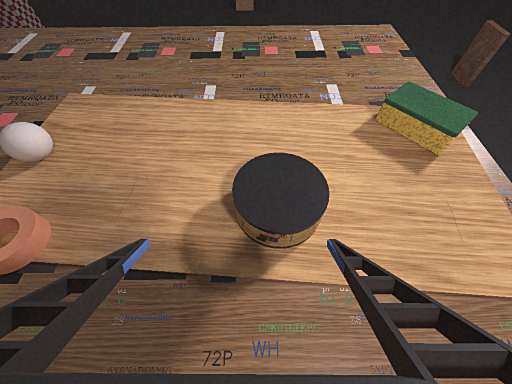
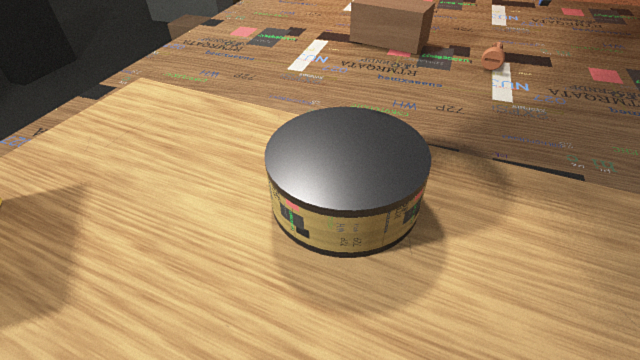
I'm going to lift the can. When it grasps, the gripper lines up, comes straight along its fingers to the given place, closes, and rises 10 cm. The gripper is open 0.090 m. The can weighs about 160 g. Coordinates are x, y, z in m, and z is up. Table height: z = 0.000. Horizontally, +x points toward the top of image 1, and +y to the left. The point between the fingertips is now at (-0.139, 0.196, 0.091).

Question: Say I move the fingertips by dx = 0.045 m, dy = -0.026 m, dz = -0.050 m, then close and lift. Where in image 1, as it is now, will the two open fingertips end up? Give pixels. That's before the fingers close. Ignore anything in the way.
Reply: (220, 212) and (334, 212)

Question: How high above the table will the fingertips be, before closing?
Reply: 0.042 m

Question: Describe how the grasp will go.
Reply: The fingers miss it, and close on air.
